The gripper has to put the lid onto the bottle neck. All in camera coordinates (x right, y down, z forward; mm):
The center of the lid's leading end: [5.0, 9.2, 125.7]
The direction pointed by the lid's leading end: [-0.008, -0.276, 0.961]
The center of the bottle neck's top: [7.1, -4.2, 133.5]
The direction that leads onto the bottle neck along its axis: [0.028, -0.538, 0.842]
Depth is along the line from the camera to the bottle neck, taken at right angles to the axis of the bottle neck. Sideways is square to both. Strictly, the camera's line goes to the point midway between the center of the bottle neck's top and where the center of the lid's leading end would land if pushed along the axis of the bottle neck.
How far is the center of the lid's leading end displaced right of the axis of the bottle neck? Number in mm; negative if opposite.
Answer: -2
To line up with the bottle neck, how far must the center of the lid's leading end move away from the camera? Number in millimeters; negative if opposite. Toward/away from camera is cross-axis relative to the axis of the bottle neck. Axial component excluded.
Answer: -7
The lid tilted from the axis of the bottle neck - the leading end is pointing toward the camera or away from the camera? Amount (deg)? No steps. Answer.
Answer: away, 16.5 degrees
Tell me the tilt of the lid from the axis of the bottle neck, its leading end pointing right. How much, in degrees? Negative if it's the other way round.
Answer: -2.6
